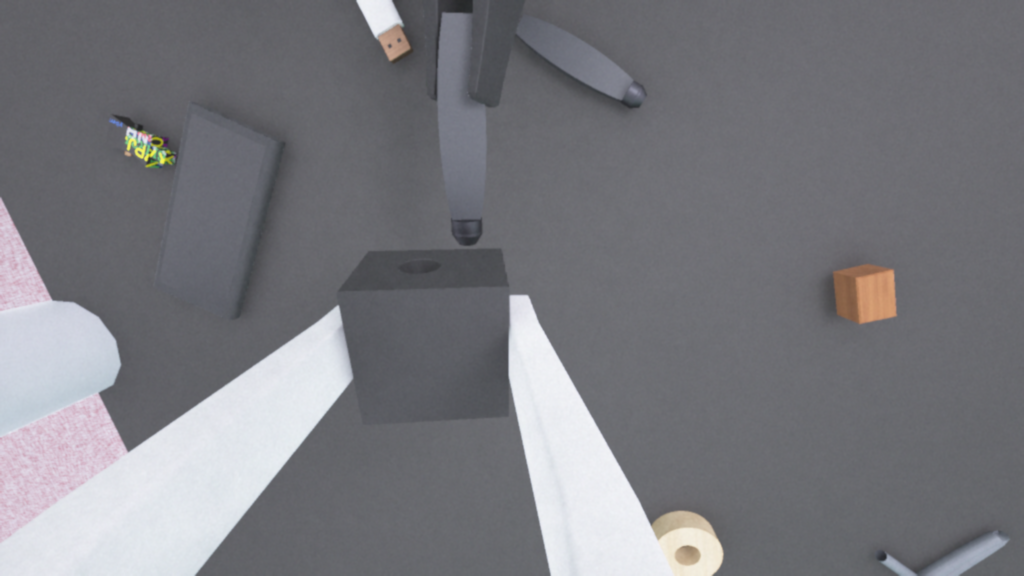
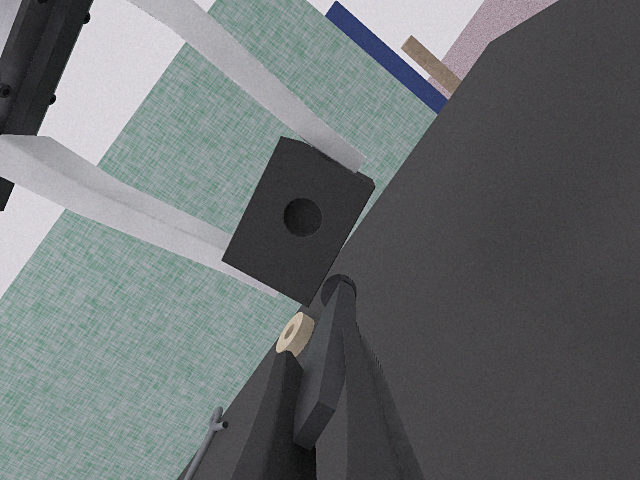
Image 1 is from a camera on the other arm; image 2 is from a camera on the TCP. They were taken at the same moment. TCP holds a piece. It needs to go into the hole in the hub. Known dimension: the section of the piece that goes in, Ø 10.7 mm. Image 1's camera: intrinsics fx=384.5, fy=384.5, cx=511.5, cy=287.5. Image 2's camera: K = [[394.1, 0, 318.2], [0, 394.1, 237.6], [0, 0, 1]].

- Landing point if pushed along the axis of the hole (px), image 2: [340, 286]
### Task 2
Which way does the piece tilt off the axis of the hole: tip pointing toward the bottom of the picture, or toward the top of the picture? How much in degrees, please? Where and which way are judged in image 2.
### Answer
0°
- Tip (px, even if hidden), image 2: [340, 286]
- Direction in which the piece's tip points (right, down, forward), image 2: [0.11, -0.20, 0.97]
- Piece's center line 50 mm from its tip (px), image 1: [460, 84]
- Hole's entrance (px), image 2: [302, 218]
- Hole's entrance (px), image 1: [420, 265]
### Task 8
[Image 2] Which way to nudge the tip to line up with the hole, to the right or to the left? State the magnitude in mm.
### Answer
Left, 12 mm
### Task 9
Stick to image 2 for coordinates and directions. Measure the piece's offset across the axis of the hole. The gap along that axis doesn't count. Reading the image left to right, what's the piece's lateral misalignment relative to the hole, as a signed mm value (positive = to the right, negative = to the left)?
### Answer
+12 mm
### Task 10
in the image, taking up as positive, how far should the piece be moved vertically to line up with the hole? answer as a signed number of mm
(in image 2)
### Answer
+22 mm
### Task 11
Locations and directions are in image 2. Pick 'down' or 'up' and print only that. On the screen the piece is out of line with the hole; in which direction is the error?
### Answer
down
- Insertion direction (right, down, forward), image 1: [-0.01, 0.91, 0.41]
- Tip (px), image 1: [467, 243]
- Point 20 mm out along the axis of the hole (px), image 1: [413, 199]
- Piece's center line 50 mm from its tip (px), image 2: [325, 367]
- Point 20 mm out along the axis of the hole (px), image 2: [291, 229]
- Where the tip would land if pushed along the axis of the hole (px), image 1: [467, 243]
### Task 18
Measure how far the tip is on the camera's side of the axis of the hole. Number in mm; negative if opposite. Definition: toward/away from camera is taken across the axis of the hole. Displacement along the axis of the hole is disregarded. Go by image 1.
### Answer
-20
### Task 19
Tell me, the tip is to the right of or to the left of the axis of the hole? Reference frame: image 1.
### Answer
Right
